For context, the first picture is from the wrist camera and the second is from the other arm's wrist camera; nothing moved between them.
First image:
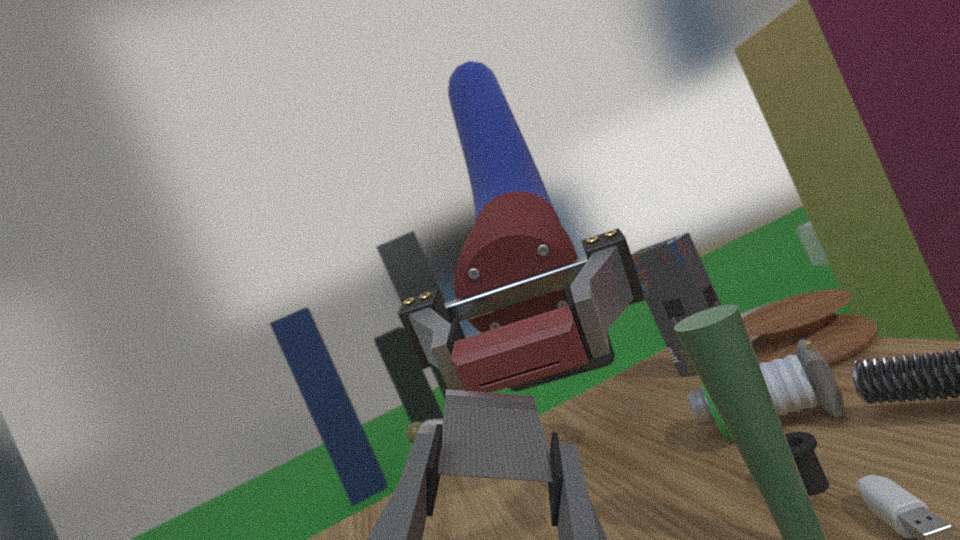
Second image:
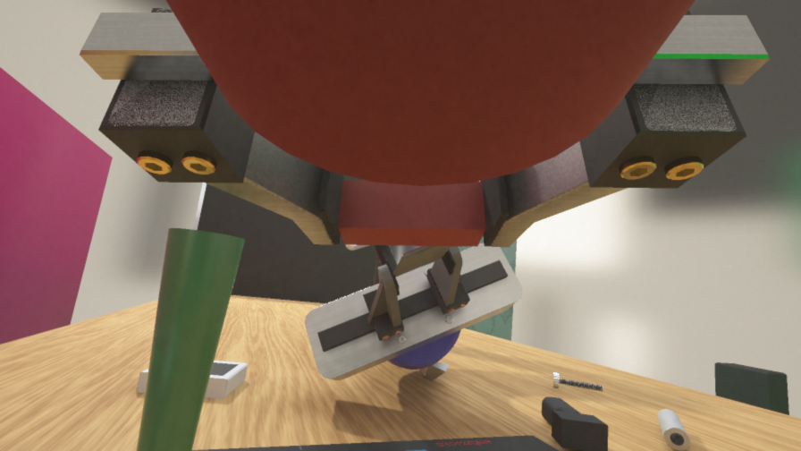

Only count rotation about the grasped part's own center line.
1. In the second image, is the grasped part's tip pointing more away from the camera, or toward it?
Toward

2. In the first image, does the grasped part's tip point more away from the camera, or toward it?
Away

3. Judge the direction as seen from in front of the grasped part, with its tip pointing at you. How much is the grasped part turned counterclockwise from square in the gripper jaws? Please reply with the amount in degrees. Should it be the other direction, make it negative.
2.5
